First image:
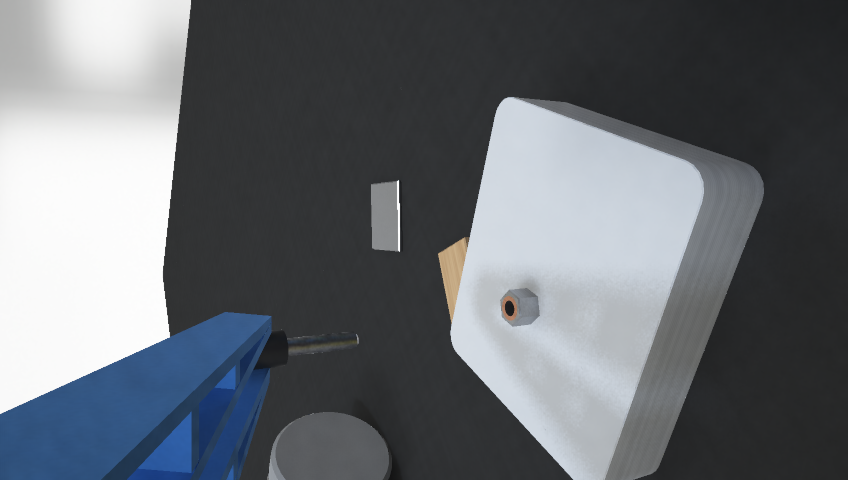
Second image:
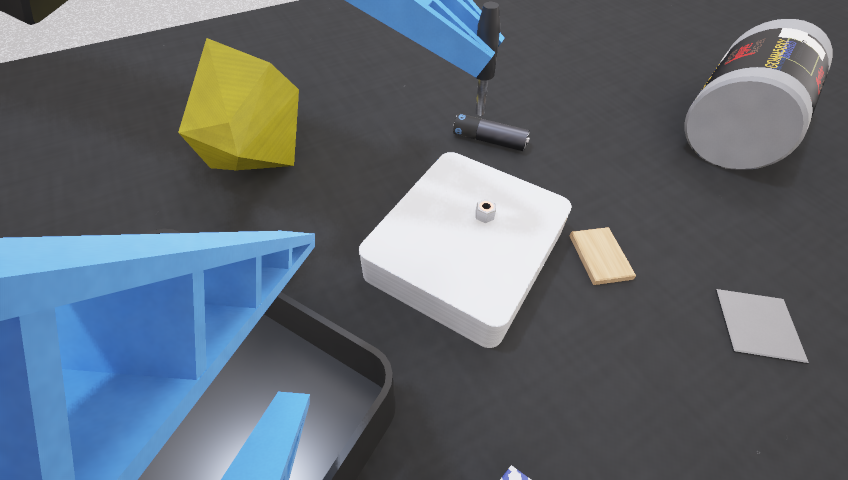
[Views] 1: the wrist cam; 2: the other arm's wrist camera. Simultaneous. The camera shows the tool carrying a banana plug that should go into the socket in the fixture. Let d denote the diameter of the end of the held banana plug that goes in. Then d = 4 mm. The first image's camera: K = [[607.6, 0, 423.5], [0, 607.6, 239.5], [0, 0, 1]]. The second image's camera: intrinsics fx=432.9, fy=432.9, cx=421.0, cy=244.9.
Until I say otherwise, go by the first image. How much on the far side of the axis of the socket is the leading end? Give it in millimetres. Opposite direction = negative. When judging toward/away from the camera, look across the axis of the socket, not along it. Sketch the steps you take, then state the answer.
The first image: leading end at x=356, y=339, socket at x=509, y=308
The second image: leading end at x=479, y=113, socket at x=486, y=206
Let g be the gap along the axis, d the offset away from the first image's camera, and s the offset downward in the first image
s ≈ 3.4 mm
In the first image it looks 37.1 mm out along the axis: 0.8 g + 0.59 d - 0.01 s = 37.1
In the second image it looks -10.1 mm across the axis (right is positive): 0.97 d - 0.26 s = -10.1
Solving: g = 53.4 mm, d = -9.5 mm
Answer: -9.5
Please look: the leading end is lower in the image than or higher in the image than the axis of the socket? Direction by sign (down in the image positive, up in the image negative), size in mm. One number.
3.4
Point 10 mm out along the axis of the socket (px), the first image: x=481, y=311
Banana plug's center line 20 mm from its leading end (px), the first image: x=273, y=348
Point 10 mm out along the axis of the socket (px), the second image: x=489, y=192
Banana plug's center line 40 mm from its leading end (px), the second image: x=489, y=16
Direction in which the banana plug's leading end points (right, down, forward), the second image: [0.02, 0.61, 0.80]
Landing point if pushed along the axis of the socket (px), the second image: x=467, y=201
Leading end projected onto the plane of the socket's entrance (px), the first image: x=531, y=317
